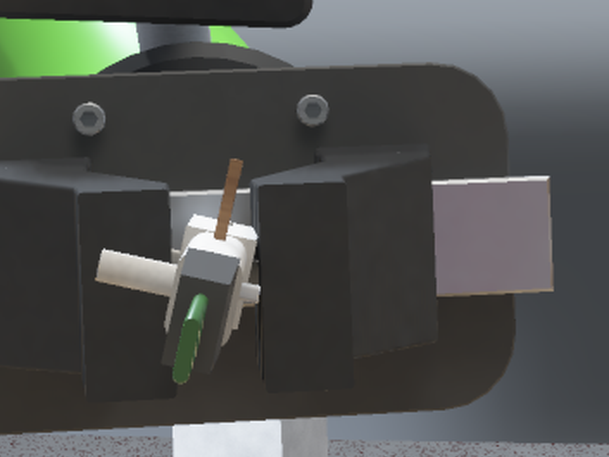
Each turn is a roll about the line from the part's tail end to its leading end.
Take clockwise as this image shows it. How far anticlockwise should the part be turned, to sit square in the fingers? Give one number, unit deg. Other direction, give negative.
15

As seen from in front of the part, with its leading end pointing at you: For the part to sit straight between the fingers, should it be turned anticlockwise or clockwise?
Anticlockwise

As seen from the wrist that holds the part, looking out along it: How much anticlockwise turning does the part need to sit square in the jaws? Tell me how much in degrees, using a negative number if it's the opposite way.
-15

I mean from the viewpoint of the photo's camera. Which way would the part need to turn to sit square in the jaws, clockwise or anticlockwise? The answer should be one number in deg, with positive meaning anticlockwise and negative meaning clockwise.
15
